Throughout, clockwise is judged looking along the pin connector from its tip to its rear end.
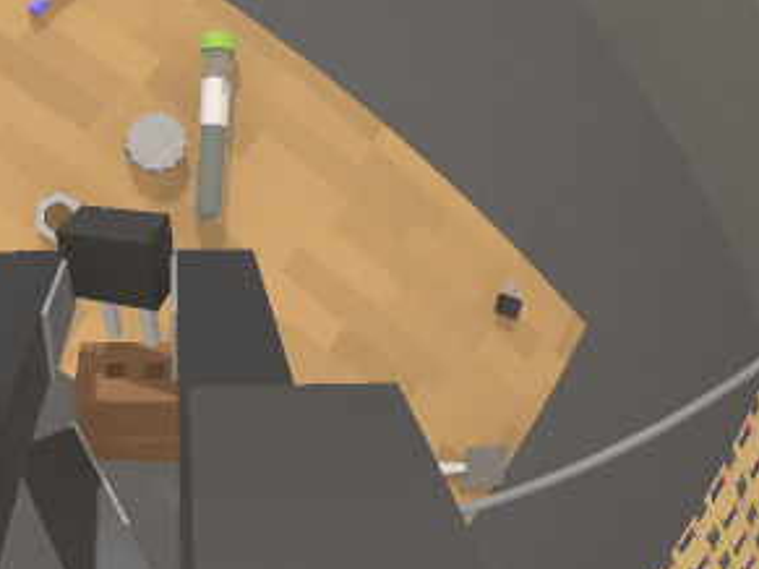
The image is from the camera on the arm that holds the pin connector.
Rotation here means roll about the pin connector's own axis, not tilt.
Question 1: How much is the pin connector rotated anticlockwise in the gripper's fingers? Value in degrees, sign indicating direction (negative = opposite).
22
